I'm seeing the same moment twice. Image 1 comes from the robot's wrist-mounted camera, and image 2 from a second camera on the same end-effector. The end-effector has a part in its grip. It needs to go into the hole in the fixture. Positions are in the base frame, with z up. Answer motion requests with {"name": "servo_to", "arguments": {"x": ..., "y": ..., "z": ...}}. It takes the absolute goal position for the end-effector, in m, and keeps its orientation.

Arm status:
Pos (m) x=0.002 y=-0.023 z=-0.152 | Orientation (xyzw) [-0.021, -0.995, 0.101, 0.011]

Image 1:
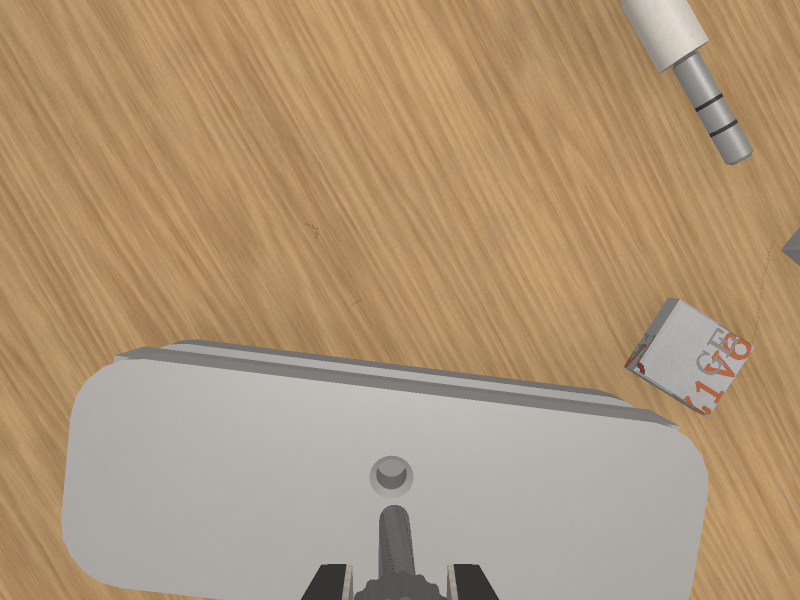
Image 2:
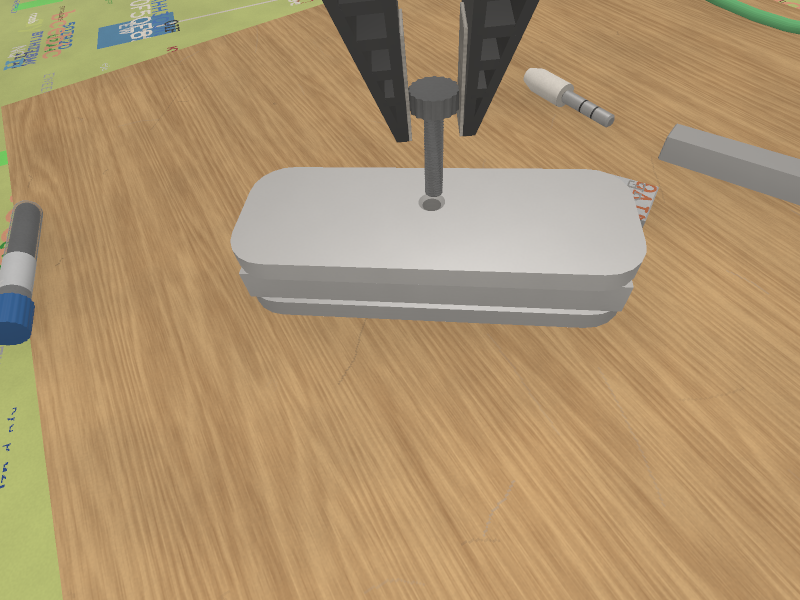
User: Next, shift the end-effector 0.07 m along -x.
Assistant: {"name": "servo_to", "arguments": {"x": -0.068, "y": -0.023, "z": -0.152}}
